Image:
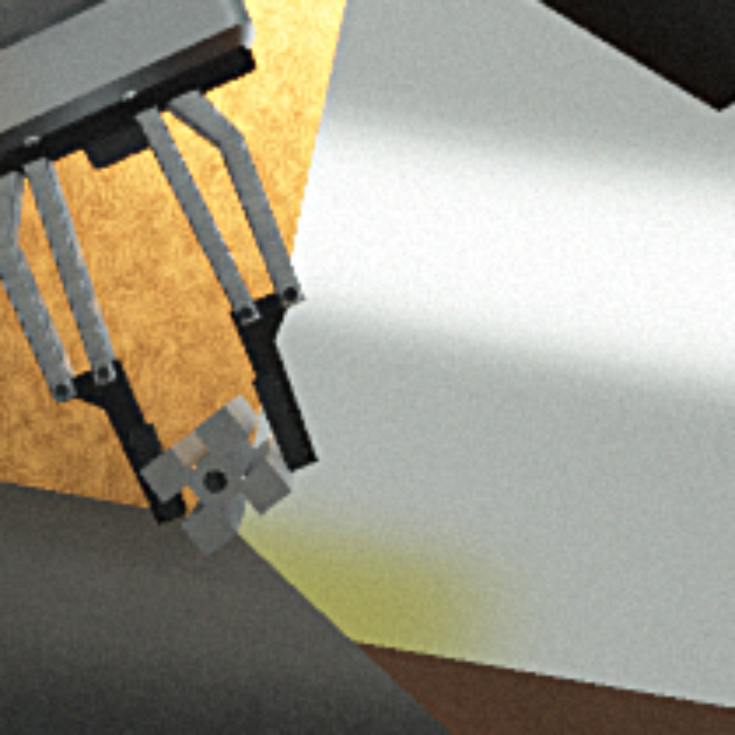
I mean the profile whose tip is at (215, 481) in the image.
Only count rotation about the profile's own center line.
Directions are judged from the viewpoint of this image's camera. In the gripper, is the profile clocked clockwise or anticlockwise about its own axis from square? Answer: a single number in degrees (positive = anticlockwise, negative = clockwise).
16

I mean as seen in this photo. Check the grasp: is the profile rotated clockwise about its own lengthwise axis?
No
